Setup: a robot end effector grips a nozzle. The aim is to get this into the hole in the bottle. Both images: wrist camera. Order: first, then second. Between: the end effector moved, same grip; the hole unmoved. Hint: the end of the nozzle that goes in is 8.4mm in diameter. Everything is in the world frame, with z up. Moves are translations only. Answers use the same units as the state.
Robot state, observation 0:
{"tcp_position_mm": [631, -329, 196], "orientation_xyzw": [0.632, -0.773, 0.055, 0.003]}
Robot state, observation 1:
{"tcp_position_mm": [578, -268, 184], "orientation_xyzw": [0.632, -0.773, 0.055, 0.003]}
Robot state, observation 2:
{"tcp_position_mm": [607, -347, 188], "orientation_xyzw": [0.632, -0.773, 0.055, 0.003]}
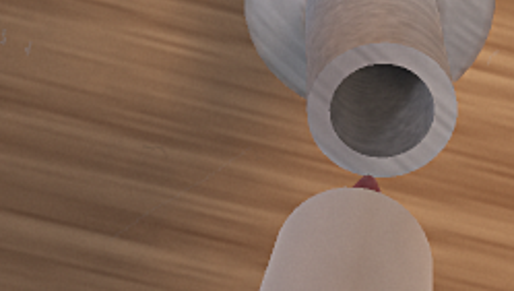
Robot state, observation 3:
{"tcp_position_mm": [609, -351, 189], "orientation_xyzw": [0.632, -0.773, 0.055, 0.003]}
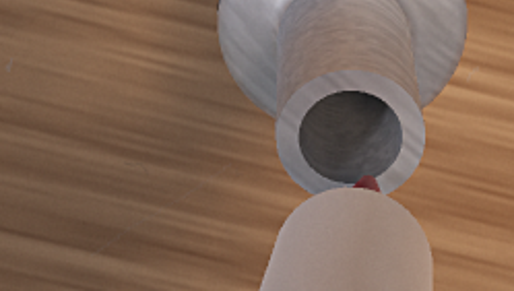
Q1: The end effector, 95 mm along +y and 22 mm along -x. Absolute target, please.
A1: [587, -256, 189]

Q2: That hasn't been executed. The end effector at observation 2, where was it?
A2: [607, -347, 188]

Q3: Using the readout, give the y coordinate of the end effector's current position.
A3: -351
